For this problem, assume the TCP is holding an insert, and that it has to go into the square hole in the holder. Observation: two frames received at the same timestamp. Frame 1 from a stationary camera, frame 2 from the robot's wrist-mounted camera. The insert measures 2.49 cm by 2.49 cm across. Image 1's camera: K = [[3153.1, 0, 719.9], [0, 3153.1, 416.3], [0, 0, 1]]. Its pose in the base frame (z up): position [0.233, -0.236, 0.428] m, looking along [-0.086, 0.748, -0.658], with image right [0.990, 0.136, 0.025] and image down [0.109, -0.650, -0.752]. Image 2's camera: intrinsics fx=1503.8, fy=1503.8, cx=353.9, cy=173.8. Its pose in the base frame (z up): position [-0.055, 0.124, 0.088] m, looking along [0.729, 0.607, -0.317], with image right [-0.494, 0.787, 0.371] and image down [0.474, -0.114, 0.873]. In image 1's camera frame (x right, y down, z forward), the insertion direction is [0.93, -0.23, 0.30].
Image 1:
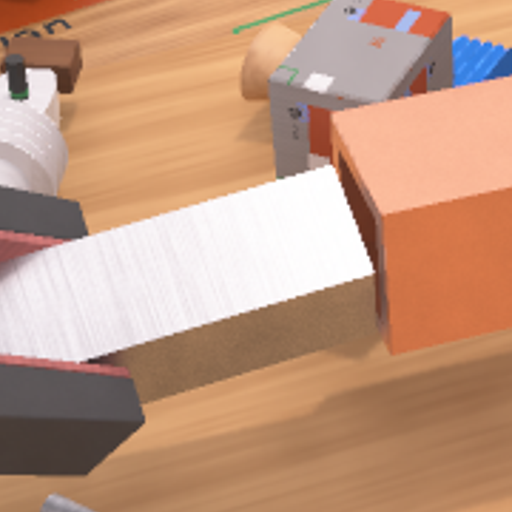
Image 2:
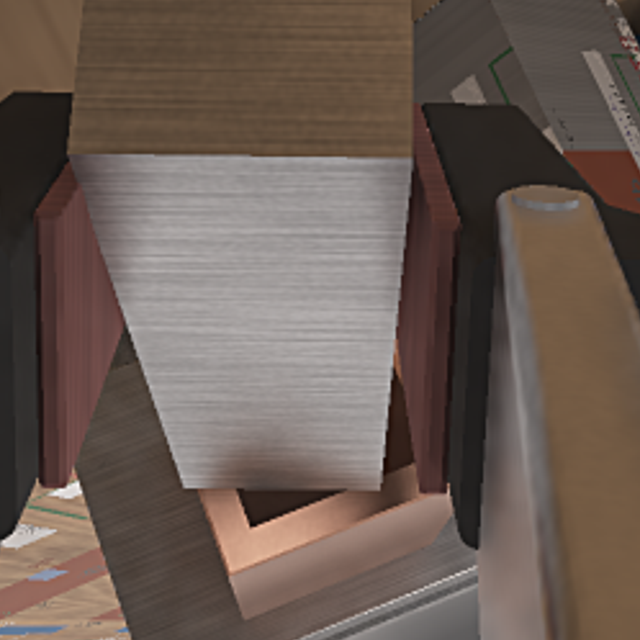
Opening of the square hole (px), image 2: (306, 402)
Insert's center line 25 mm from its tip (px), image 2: (278, 327)
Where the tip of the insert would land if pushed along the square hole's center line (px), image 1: (363, 247)
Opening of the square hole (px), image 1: (359, 234)
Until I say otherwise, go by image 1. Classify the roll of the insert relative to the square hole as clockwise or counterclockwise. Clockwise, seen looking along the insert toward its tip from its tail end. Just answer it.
Clockwise
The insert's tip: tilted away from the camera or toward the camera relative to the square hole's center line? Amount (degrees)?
Toward, 4 degrees
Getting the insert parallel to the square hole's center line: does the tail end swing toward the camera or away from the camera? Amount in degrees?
Toward, 4 degrees
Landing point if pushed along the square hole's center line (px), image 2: (285, 398)
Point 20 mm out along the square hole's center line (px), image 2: (308, 366)
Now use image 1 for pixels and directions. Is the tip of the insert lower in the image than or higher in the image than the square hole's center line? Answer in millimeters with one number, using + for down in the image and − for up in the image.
2.7
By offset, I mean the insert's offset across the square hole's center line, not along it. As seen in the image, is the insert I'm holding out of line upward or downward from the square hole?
downward
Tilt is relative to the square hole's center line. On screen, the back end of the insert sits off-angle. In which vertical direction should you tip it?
Up
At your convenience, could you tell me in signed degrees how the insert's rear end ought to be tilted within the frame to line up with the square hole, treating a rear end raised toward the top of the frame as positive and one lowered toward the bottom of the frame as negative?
+4°
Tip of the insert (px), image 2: (285, 395)
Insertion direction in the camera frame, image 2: [-0.04, 0.36, 0.93]
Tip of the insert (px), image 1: (355, 249)
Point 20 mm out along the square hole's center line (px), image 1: (260, 256)
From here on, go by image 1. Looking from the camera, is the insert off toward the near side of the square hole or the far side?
Near side
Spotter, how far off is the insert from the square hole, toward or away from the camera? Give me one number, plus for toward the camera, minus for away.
+0.9 mm
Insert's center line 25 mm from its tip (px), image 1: (231, 287)
